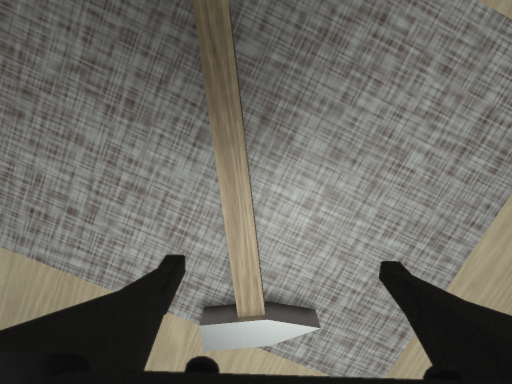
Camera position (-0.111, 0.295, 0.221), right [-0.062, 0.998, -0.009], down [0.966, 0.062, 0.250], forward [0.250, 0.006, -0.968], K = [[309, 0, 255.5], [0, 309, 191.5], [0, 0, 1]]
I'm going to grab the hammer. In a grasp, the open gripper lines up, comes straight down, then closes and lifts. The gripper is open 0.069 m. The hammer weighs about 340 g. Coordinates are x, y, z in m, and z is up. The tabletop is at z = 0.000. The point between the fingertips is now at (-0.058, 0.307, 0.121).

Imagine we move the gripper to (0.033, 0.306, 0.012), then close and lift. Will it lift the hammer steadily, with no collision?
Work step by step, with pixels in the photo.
Open fingertips: (216, 302) and (305, 305)
Their height above the table: 0.012 m
Way in: clear.
The fingers overlap it by 0.006 m from their tips.
Width at the pads: 0.021 m
Once gripped, the pads press on it about 5° from head-on.
Weight: about 340 g
Center of mass: (247, 305), 0.002 m horizontally from the middle of where it's gripped
The pads can hold that.
Answer: Yes.

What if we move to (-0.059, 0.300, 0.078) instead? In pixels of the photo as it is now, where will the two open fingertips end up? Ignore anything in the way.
(191, 219) and (332, 223)

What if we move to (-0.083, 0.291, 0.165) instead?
(54, 248) and (404, 259)
